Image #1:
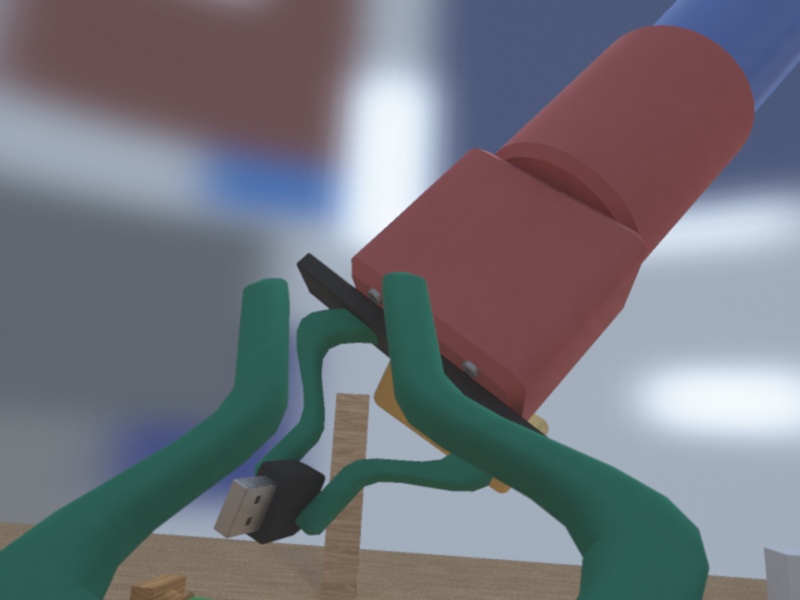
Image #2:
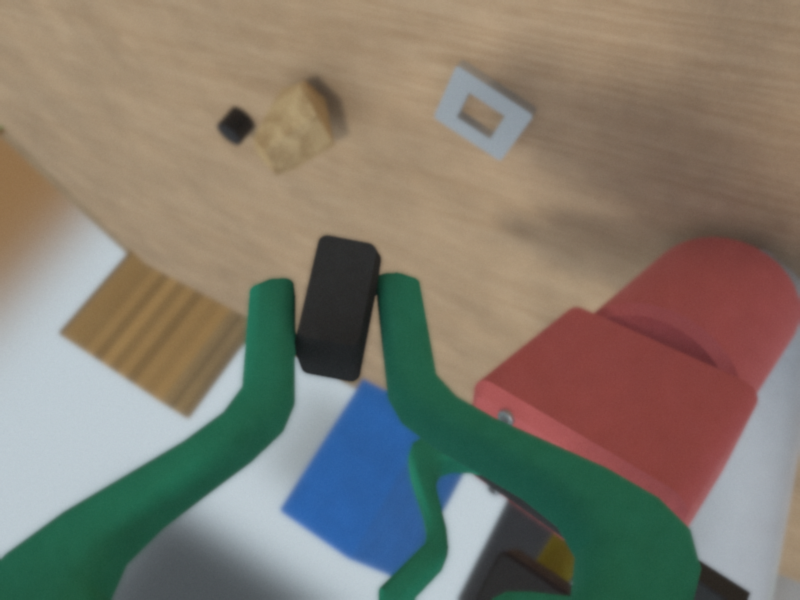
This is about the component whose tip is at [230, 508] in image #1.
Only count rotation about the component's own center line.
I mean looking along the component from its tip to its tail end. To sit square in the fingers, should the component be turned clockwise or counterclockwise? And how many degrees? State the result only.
14.4° clockwise
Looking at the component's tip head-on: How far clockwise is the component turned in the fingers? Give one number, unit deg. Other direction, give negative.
-14.4
